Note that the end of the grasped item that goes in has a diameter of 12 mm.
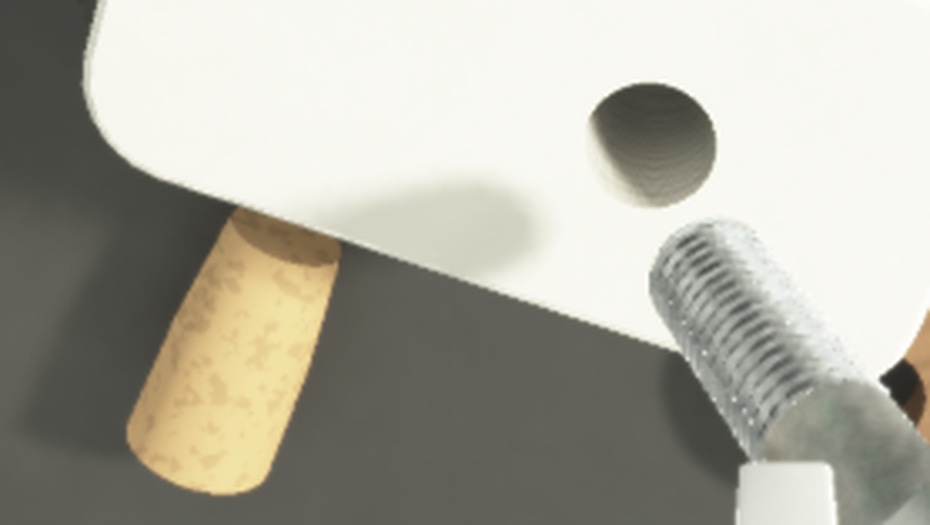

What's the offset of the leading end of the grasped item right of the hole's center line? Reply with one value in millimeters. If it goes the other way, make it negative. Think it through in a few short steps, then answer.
Tip at (707, 272), hole at (649, 146)
Gap along the axis ≈ 18.1 mm
Pushed straight in, it lands at (708, 198)
Its miss has a component of 61.8 px right
Scale that way ≈ 10.02 px/mm
Offset = 61.8 / 10.02 = 6.2 mm
Answer: 6.2
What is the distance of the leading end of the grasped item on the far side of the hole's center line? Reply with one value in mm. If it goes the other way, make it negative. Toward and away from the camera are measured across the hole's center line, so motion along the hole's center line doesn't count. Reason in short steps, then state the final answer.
Tip at (707, 272), hole at (649, 146)
Gap along the axis ≈ 18.1 mm
Pushed straight in, it lands at (708, 198)
Its miss has a component of 49.1 px farther from the camera
Scale that way ≈ 9.35 px/mm
Offset = 49.1 / 9.35 = 5.3 mm
Answer: 5.3
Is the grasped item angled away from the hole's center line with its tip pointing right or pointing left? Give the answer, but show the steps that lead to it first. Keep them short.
Tip at (707, 272)
30 mm back along its center line: (830, 441)
If it were straight, that would be at (705, 433)
The difference has a component of 126.3 px right
At about 13.01 px/mm, that's 126.3 / 13.01 = 9.7 mm
Its rear end leans asin(9.7 / 30) = 19° that way, so its tip points left
Answer: Left
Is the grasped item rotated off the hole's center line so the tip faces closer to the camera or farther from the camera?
Closer
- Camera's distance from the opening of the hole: 18.3 cm
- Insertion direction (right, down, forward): [0.00, -0.37, 0.93]
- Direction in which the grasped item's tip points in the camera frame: [-0.32, -0.40, 0.86]
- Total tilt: 19°
